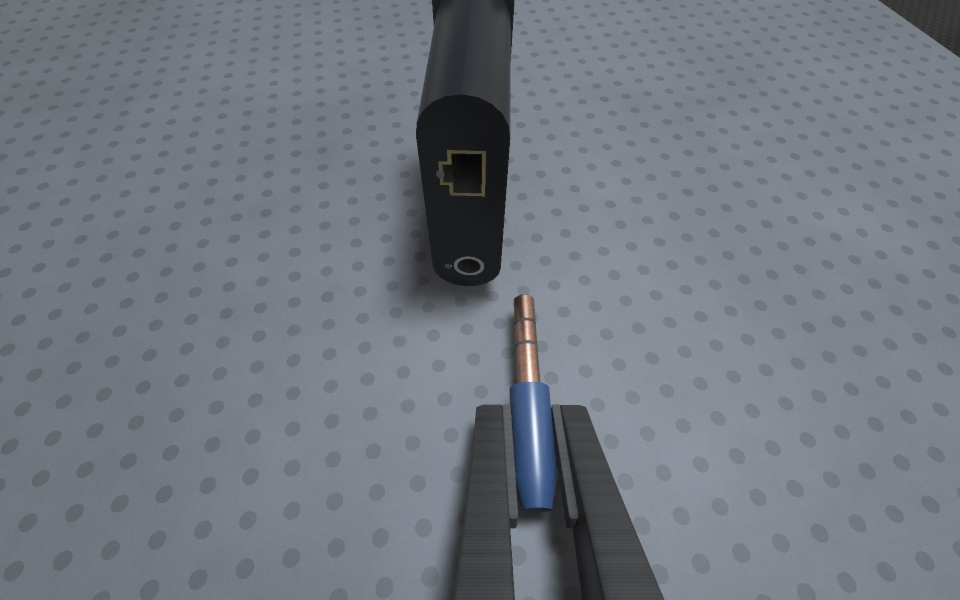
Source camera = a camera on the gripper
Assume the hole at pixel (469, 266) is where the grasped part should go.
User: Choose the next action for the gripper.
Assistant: Tilt the grasped part's tail end 2.2 degrees left, pivoting on its tip. Shift the grasped part 17 mm left and 8 mm towards the camera. Then push it straight in.
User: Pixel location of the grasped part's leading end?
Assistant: (523, 297)
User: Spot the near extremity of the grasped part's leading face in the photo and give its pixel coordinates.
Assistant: (523, 293)
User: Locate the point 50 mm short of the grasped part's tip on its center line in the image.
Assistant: (533, 464)
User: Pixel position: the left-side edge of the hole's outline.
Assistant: (457, 265)
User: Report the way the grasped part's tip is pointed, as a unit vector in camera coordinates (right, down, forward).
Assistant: [0.00, -0.84, 0.55]
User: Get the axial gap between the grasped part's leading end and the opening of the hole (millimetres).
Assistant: 6 mm
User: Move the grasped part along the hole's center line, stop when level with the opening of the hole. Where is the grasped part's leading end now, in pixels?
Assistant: (523, 282)
